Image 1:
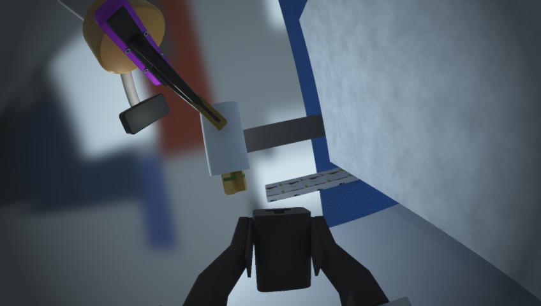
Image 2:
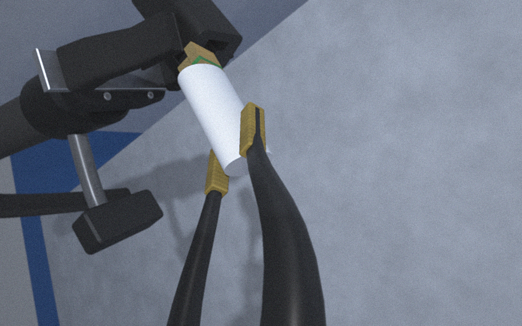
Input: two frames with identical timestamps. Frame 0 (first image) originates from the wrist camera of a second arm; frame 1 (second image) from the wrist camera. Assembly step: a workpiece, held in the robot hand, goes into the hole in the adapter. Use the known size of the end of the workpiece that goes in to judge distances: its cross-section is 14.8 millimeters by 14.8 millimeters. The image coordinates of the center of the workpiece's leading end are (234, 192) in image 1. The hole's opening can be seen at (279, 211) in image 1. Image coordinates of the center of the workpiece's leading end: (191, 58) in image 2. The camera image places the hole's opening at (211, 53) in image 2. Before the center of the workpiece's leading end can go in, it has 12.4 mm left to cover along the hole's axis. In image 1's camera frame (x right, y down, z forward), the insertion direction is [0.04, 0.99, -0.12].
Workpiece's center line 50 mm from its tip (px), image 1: (220, 118)
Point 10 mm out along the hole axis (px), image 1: (278, 195)
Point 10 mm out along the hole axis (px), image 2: (222, 66)
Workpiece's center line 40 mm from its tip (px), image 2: (230, 129)
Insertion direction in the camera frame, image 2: [-0.60, -0.78, 0.20]
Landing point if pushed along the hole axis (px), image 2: (176, 38)
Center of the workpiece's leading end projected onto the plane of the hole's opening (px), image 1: (234, 211)
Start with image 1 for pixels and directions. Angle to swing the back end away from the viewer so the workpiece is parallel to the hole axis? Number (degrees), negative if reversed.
3
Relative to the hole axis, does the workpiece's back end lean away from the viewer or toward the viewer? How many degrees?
Toward, 3°
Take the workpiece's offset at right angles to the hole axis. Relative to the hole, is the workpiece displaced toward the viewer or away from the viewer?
Away from the viewer
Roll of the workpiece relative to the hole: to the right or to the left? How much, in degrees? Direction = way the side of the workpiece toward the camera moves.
Left, 12°
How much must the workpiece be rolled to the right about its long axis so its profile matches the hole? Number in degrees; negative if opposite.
12
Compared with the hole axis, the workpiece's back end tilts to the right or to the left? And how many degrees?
Left, 9°
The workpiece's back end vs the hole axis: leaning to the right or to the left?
Left
